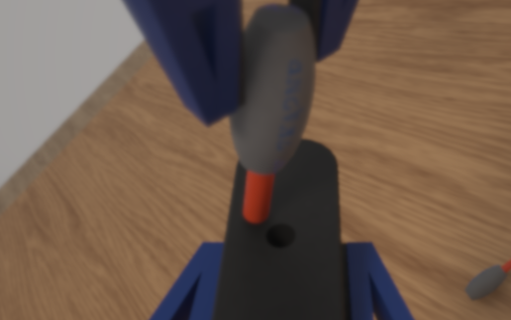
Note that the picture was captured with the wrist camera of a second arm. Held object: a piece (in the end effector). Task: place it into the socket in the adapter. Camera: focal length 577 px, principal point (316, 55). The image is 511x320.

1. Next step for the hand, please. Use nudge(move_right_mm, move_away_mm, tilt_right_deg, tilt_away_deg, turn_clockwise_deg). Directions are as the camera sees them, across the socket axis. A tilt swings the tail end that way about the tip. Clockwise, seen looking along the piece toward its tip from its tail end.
nudge(3.1, -3.9, -8, 1, 0)

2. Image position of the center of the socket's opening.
(280, 235)

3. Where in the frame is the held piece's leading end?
(255, 213)

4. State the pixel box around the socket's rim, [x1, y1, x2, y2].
[265, 223, 295, 248]

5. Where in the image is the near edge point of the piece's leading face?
(256, 223)

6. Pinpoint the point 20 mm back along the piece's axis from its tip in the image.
(270, 102)

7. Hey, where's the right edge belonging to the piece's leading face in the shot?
(268, 213)

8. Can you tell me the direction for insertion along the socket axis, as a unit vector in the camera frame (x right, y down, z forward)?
[0.00, 0.83, 0.56]

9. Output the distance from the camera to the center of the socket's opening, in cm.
8.1 cm

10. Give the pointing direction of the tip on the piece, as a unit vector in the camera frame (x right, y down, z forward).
[-0.14, 0.82, 0.56]

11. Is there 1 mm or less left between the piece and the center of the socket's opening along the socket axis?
Yes

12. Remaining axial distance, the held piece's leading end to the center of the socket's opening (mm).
0.4 mm

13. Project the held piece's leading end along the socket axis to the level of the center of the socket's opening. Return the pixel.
(256, 215)

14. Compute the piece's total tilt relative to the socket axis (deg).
8
